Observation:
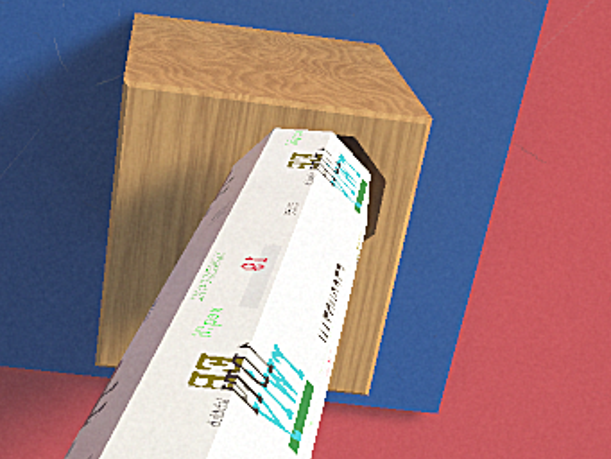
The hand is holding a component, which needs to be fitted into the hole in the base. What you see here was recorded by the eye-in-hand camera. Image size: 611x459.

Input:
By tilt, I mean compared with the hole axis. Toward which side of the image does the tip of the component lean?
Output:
Right

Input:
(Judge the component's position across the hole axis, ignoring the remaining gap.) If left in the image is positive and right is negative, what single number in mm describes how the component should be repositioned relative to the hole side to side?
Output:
-2.4 mm

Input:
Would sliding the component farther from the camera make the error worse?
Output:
No

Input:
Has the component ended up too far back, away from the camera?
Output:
No

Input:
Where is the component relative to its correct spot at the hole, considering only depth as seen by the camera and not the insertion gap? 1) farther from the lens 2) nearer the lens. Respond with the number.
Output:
2
